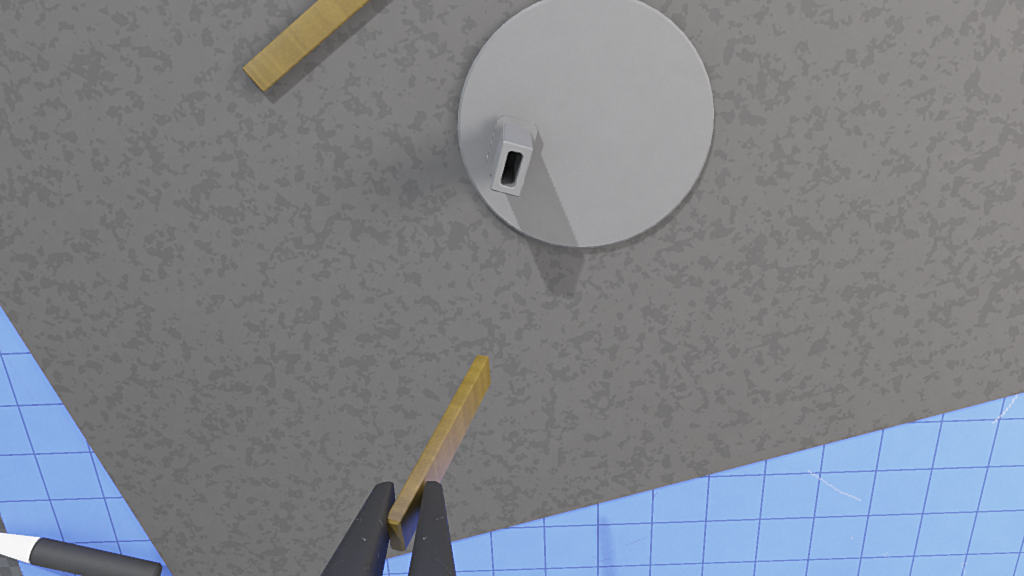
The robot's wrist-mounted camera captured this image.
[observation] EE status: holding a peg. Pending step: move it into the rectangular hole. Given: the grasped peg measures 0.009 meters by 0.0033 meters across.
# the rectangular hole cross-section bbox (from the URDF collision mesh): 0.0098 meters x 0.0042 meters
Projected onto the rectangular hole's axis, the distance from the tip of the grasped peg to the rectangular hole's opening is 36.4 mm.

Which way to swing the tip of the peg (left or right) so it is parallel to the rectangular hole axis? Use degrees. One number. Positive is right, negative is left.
-17
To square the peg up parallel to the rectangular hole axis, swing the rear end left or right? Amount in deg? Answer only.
right, 17 degrees
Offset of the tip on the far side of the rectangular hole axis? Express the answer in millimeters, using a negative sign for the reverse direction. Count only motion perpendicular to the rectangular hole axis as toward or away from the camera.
42
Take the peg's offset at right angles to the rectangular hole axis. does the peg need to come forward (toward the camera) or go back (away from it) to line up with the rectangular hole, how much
forward, 42 mm
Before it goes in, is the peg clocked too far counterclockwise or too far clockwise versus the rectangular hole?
counterclockwise
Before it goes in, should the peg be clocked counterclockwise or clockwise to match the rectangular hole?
clockwise
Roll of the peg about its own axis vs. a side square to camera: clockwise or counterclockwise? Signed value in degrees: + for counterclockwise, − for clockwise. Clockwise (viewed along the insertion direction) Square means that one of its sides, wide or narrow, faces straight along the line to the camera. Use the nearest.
25
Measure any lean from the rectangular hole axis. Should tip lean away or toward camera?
away
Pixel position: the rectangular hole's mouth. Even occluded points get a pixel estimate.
(511, 169)
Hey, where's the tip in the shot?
(484, 368)
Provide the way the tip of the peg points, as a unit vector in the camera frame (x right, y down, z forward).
[0.30, -0.54, 0.79]
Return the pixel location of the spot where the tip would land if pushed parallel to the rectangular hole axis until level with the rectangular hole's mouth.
(488, 307)
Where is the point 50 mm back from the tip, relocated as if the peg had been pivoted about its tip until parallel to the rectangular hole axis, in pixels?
(476, 496)
